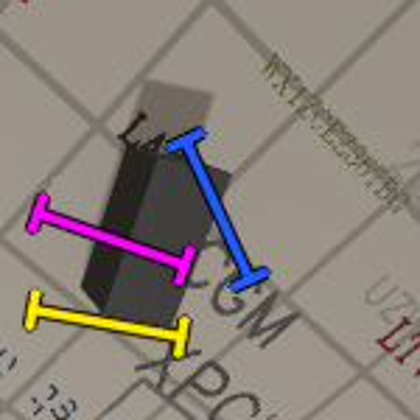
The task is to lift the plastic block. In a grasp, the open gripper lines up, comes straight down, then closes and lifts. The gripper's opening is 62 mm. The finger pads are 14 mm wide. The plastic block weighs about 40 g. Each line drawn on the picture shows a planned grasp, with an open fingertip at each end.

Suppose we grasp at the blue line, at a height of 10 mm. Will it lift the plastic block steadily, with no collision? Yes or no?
No
